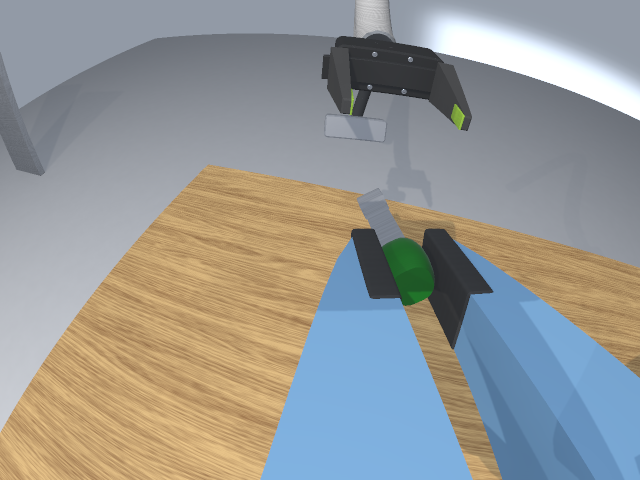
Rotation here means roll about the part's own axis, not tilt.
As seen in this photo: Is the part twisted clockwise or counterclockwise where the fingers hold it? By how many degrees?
28 deg counterclockwise
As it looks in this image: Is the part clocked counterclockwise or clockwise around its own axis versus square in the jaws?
counterclockwise
